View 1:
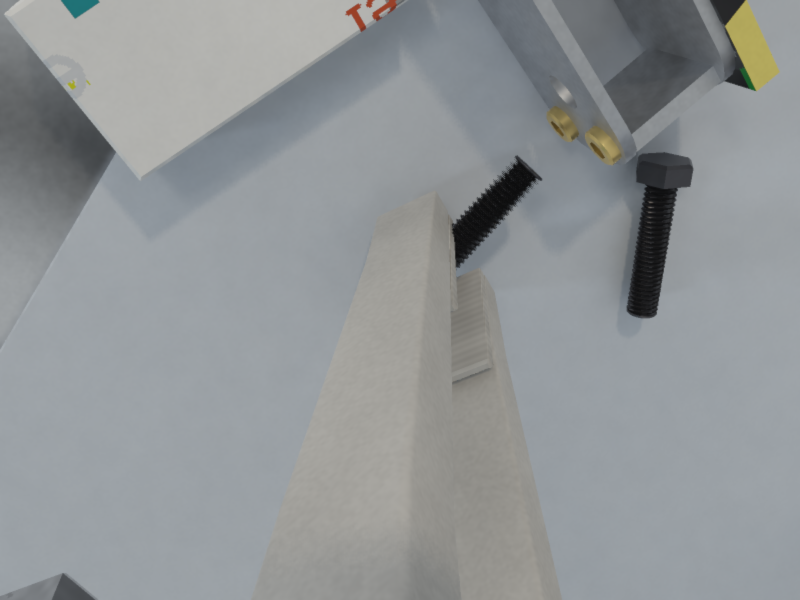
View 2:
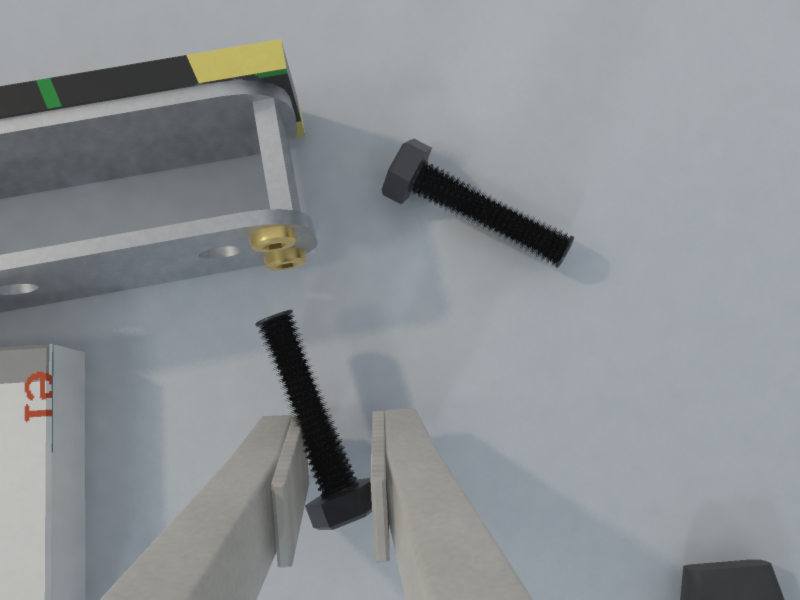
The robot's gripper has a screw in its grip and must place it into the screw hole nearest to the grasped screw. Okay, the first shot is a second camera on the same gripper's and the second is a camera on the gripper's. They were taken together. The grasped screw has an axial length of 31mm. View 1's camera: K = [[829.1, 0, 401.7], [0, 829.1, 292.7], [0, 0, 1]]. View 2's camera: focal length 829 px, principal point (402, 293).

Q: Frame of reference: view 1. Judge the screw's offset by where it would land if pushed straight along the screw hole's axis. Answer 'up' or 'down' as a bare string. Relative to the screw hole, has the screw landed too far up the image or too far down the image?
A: down
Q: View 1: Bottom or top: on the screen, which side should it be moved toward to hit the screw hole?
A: top
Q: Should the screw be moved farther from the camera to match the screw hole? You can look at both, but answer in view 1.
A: No
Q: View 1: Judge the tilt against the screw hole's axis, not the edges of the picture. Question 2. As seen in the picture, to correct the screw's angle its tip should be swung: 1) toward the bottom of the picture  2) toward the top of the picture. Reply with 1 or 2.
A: 1
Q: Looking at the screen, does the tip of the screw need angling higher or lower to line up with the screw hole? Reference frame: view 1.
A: Lower
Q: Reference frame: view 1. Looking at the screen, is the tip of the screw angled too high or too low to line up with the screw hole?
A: Too high
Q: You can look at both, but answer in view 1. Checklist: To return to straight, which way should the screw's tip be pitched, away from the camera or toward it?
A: The tip should be pitched 10° away from the camera.
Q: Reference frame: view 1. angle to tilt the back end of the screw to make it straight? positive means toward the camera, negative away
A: +10°
